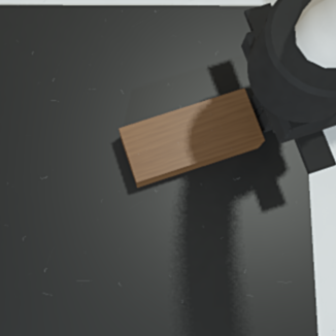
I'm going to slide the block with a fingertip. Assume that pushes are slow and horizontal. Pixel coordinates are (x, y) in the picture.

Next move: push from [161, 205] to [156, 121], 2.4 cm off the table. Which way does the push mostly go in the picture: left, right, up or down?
up

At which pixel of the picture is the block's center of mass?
[190, 138]

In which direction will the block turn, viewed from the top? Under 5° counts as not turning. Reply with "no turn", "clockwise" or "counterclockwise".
clockwise
